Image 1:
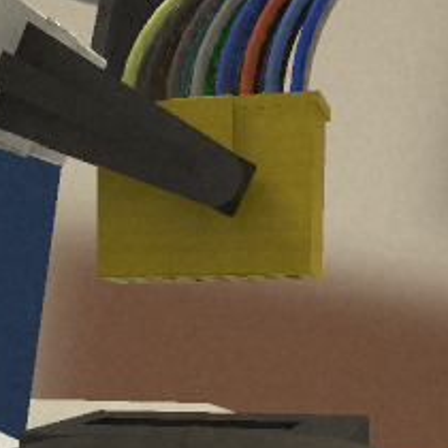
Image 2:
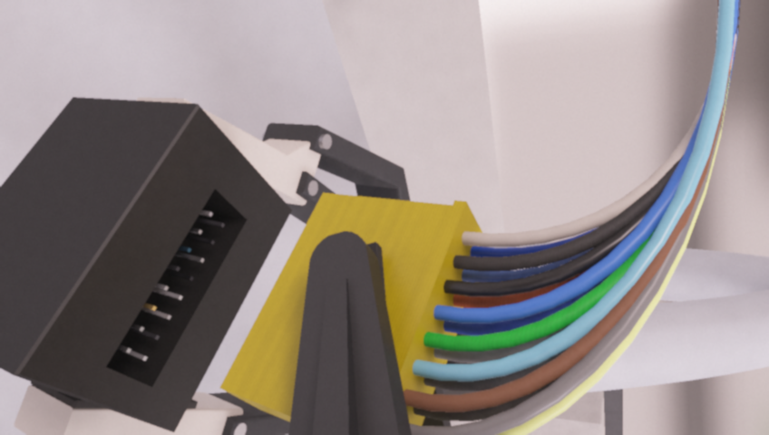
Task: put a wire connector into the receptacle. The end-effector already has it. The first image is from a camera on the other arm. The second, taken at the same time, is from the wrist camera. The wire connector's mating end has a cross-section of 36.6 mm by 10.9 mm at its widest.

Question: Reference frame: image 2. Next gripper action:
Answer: Tilt the wire connector's tail end 4° further from the camera, pivoting on its leading end. Move the wire connector 3.2 mm toward the bottom of the picture and 0.9 mm nearer to the camera. Then push it straight in.

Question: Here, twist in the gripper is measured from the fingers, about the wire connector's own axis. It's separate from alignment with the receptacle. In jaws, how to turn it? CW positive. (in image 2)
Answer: -4°
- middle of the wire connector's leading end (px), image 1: [209, 278]
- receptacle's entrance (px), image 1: [191, 423]
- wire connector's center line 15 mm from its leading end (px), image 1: [210, 188]
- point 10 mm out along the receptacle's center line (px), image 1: [191, 365]
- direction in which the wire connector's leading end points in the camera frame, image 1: [-0.01, 1.00, 0.09]
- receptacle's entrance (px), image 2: [184, 284]
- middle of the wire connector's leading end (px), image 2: [291, 296]
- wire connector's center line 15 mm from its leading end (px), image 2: [362, 313]
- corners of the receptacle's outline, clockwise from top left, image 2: [214, 188], [247, 219], [152, 387], [105, 367]
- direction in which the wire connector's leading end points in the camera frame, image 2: [-0.83, -0.10, 0.55]
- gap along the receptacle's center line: 24.6 mm
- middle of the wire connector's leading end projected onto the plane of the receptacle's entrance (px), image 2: [193, 269]
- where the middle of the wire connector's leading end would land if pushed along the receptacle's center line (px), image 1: [210, 423]

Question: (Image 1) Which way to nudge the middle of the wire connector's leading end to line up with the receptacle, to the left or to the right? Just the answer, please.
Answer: left
